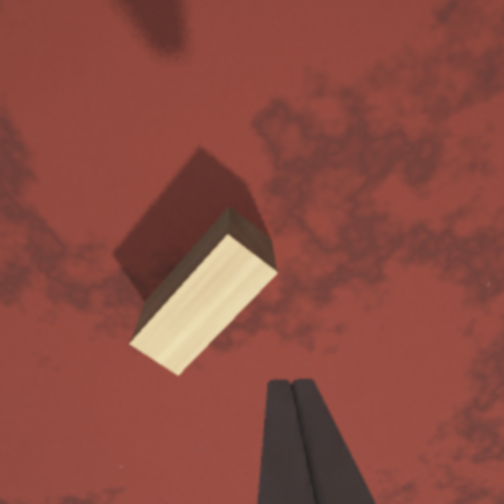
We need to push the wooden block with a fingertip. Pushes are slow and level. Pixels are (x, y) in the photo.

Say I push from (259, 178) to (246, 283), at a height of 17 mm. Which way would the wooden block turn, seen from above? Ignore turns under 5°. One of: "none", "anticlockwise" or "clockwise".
clockwise
